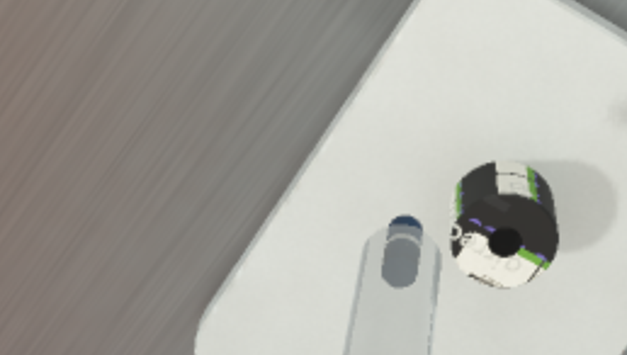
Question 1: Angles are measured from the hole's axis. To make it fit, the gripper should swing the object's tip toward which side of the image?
Left
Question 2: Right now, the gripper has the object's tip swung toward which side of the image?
Right
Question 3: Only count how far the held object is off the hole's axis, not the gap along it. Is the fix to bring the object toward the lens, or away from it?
Away from the lens, 15.2 mm.
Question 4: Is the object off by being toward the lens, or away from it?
Toward the lens, 15.2 mm.
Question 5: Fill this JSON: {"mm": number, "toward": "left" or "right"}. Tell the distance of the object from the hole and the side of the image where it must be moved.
{"mm": 13.1, "toward": "right"}
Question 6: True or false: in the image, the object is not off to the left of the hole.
False
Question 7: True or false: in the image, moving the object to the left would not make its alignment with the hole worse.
False
